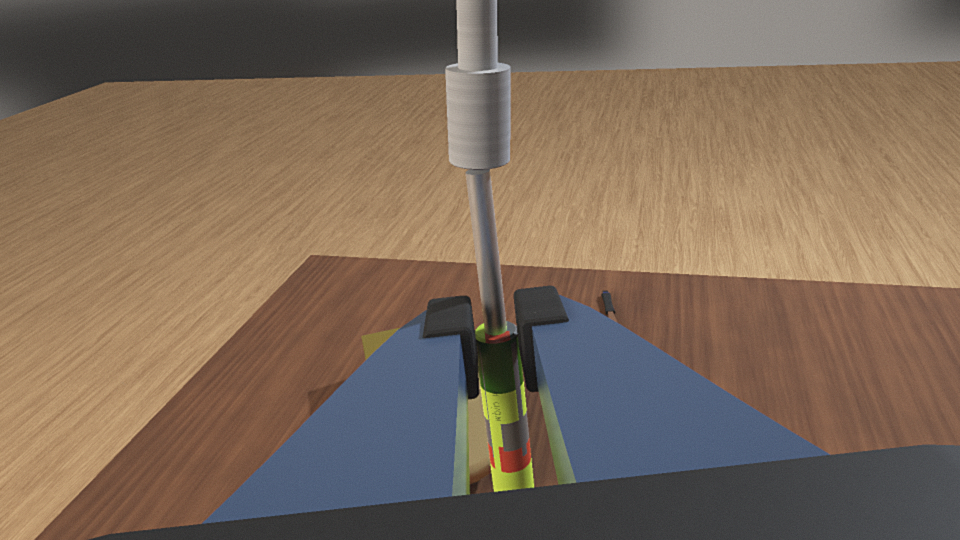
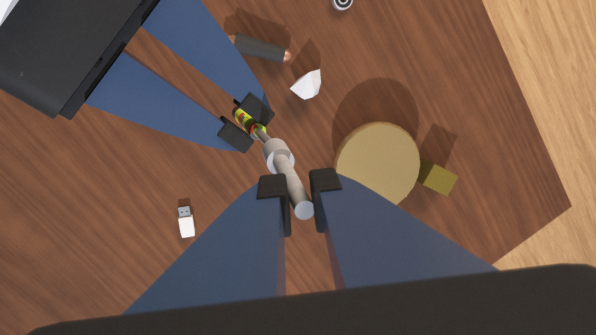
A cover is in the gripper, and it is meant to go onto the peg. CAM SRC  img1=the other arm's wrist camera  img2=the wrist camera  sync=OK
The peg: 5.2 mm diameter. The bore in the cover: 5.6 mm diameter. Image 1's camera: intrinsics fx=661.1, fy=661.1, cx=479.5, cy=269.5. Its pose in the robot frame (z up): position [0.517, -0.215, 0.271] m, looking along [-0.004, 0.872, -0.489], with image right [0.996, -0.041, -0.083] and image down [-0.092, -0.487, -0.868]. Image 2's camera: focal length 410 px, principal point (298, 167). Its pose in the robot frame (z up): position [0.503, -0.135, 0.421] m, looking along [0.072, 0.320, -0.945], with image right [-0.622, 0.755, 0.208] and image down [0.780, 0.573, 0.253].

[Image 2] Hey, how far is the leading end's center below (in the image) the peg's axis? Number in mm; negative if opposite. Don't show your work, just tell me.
+1

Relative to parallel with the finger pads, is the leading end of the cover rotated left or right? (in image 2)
left

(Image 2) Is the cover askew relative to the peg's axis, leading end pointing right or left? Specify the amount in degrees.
right, 6°

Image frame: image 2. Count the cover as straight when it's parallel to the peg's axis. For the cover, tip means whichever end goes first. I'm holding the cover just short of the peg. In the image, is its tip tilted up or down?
Up

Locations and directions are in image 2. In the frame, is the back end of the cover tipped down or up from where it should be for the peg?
down

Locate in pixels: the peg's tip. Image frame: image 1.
(477, 171)

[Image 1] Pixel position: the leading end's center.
(479, 160)

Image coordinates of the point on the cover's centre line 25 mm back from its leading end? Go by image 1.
(477, 34)

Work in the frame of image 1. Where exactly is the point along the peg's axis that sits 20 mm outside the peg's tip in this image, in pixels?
(466, 72)

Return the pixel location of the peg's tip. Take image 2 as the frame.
(273, 147)

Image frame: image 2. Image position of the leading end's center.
(274, 150)

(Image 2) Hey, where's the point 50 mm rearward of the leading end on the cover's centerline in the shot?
(293, 187)

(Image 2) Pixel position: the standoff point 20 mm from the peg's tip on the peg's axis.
(283, 158)

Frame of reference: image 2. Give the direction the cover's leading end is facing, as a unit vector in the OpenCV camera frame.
[-0.20, -0.33, 0.92]

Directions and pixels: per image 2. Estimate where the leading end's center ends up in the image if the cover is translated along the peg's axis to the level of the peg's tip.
(273, 149)

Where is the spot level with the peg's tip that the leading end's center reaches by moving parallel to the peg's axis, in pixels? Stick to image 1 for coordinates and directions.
(480, 169)
